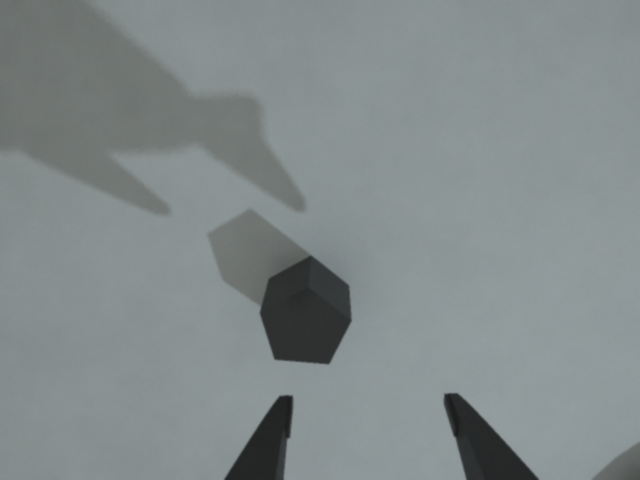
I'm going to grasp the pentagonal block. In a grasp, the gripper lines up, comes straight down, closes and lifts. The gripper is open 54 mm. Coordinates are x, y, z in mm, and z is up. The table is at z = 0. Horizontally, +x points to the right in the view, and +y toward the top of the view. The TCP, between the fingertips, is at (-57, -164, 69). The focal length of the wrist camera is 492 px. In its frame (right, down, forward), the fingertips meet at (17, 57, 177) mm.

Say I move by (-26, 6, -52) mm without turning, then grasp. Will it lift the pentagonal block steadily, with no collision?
Yes

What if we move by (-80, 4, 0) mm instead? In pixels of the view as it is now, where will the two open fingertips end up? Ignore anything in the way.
(72, 388) and (219, 386)

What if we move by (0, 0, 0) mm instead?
(293, 399) and (443, 397)

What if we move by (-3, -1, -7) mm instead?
(287, 388) and (431, 386)

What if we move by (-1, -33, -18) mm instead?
(296, 434) and (425, 433)

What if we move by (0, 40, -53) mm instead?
(300, 241) and (426, 238)

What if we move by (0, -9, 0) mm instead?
(293, 419) and (441, 417)

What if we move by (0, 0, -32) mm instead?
(298, 349) and (427, 347)
